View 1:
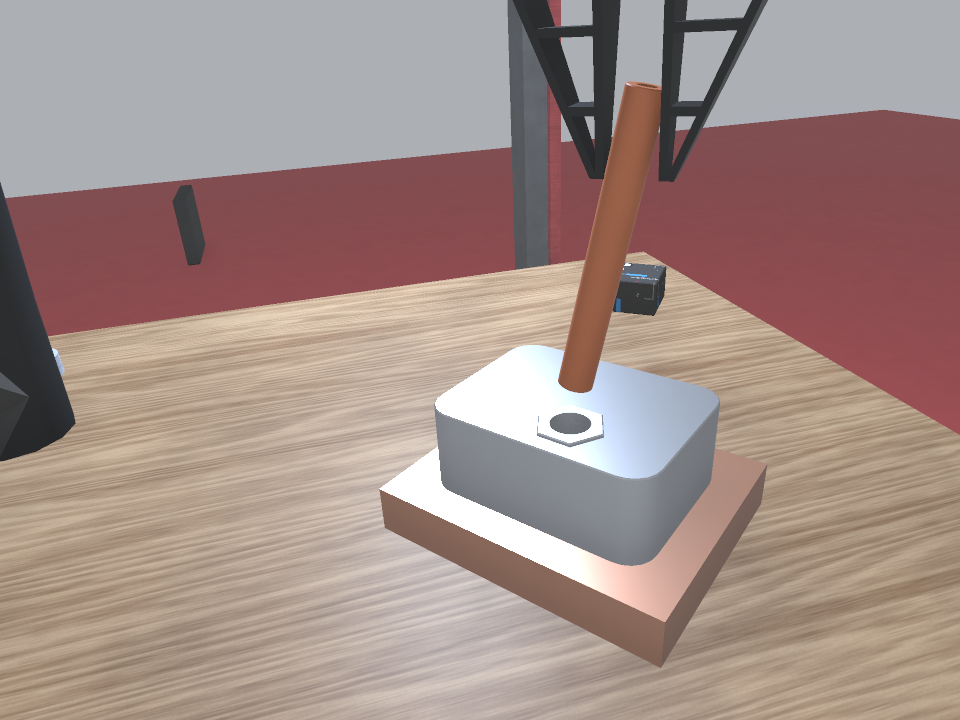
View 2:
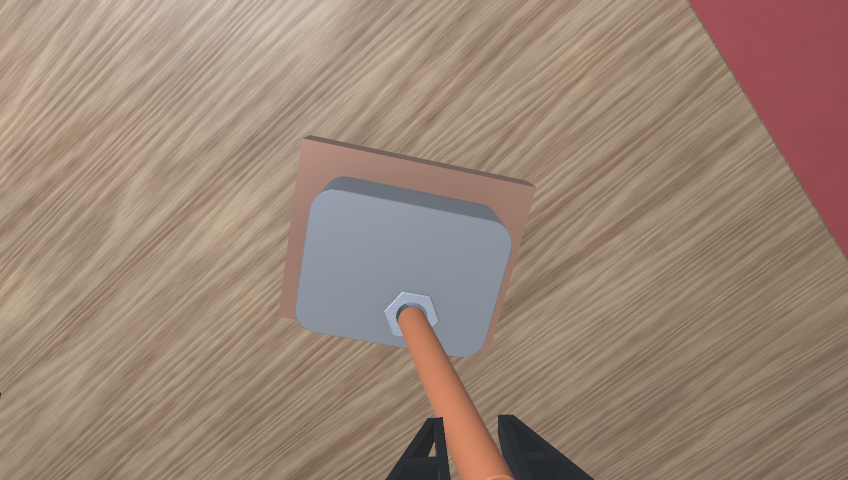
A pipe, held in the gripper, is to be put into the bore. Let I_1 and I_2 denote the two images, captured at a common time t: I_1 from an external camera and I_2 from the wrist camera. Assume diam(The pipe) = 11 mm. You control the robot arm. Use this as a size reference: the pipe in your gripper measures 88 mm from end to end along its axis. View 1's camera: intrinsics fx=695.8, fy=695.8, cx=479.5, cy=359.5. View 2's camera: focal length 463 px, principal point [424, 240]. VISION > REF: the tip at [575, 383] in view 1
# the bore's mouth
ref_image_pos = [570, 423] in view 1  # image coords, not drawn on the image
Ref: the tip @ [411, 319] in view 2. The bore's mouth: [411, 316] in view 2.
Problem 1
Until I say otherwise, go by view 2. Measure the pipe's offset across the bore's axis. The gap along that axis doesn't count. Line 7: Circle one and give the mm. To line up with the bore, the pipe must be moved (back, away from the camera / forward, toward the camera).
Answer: Back, away from the camera, 4.6 mm
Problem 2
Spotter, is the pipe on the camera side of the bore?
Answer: Yes
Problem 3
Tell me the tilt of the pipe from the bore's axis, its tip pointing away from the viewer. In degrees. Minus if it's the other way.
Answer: 1
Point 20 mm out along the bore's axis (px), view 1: [570, 366]
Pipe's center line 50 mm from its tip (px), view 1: [612, 230]
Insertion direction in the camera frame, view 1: [0.05, 0.90, 0.44]
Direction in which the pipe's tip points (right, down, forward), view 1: [-0.14, 0.86, 0.49]
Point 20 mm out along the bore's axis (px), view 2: [412, 340]
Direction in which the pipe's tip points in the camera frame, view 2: [-0.23, -0.27, 0.94]
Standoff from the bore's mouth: 11.9 mm
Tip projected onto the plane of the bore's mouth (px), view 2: [411, 306]
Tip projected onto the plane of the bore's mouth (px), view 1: [574, 416]
